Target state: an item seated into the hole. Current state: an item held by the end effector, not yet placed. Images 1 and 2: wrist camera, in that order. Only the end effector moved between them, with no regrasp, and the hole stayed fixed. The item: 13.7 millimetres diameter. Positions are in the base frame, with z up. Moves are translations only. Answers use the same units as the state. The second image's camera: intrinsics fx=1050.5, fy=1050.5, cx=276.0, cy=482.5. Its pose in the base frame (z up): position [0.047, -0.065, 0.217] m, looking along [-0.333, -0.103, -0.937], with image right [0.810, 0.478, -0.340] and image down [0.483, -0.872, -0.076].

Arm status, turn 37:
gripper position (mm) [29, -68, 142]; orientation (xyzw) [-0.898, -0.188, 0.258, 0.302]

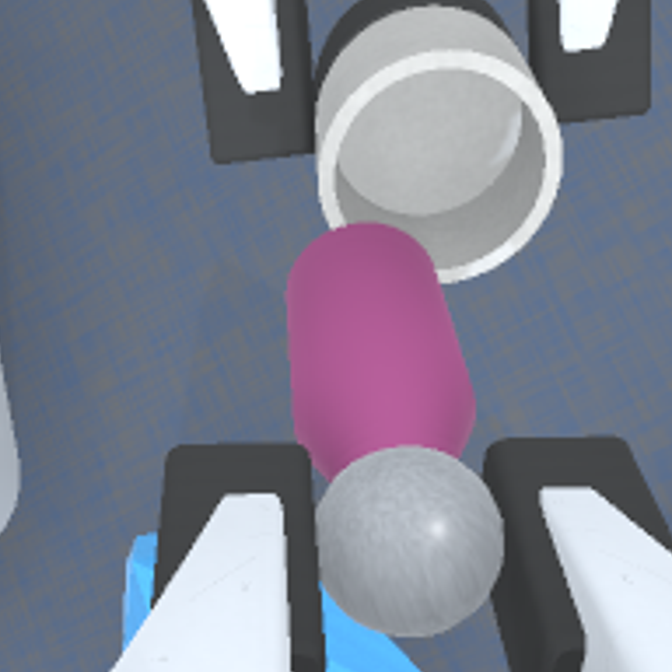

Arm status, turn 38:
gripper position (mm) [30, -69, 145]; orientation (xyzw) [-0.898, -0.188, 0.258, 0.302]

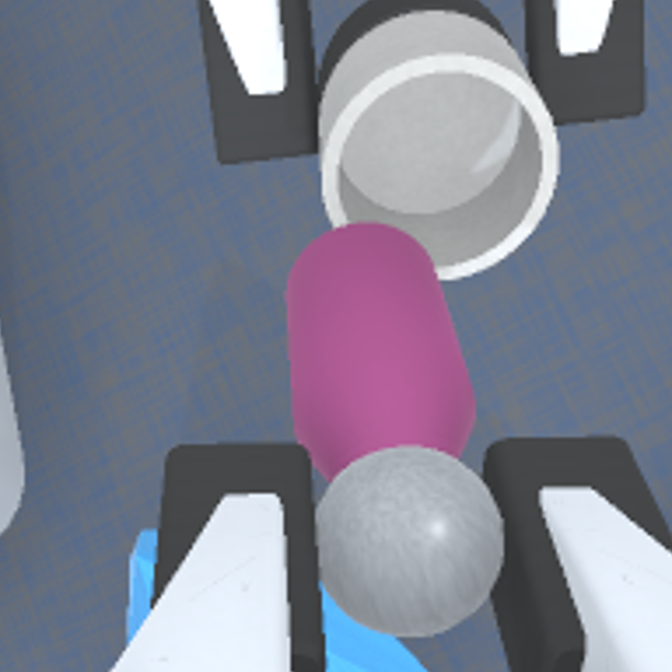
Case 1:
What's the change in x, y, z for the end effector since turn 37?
[1, -1, 3]
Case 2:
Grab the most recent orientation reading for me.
[-0.898, -0.188, 0.258, 0.302]
